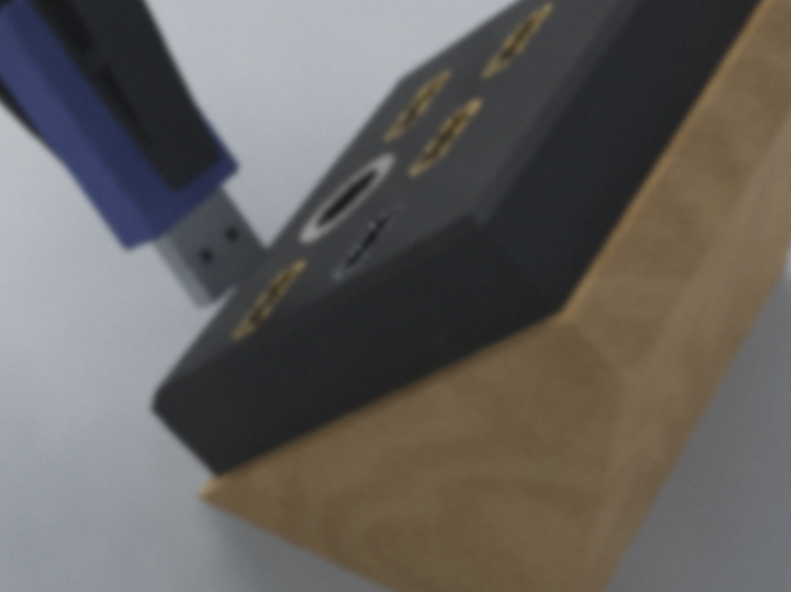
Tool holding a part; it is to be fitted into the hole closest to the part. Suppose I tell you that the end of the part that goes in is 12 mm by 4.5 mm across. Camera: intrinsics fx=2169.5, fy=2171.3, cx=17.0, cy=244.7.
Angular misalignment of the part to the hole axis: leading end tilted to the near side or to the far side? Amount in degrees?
0 degrees
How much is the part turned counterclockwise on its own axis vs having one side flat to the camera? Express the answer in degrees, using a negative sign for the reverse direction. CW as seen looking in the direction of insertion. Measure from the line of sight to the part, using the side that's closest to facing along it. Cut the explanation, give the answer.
32
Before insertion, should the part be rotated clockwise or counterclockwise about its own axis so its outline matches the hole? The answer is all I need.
counterclockwise
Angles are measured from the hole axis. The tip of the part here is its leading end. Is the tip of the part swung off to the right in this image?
No.
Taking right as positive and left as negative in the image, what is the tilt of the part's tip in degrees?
-9°
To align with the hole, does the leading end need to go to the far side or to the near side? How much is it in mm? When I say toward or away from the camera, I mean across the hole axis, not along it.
Unclear from this view: probably between 2 mm to the near side and 9 mm to the far side. I'd look again from closer, or from another side.
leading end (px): (234, 282)
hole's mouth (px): (268, 300)
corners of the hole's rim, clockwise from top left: (280, 277), (301, 265), (256, 323), (236, 335)
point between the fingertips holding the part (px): (173, 193)
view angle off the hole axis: 79 degrees
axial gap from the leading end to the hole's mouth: 5 mm
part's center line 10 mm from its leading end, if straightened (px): (183, 229)
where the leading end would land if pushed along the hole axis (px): (259, 308)
